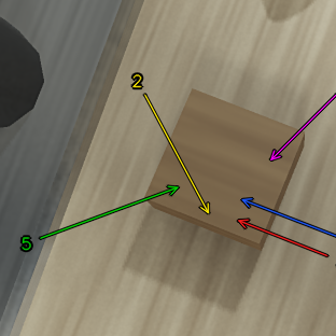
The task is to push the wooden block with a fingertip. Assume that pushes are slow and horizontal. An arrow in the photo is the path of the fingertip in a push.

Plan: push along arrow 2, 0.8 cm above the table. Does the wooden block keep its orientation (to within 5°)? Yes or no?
No
